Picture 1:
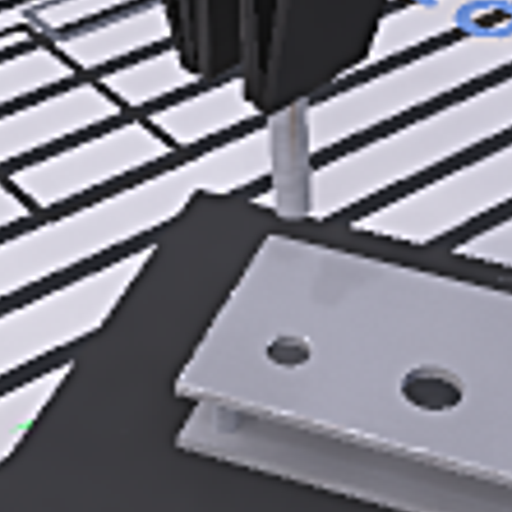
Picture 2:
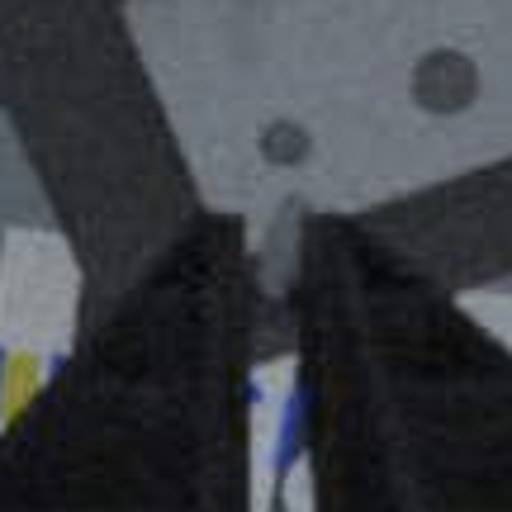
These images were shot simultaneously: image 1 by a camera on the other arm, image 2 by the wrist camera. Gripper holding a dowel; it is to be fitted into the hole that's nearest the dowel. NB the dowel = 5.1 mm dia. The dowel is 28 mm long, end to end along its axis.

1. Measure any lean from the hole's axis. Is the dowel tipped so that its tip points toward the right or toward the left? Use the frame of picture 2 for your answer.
Its tip points toward the right.
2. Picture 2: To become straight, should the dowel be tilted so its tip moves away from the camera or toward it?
It should be tilted so its tip moves toward the camera.
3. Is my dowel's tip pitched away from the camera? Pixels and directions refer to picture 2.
Yes.
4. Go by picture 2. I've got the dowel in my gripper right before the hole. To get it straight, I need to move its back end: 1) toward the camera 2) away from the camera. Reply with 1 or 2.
2
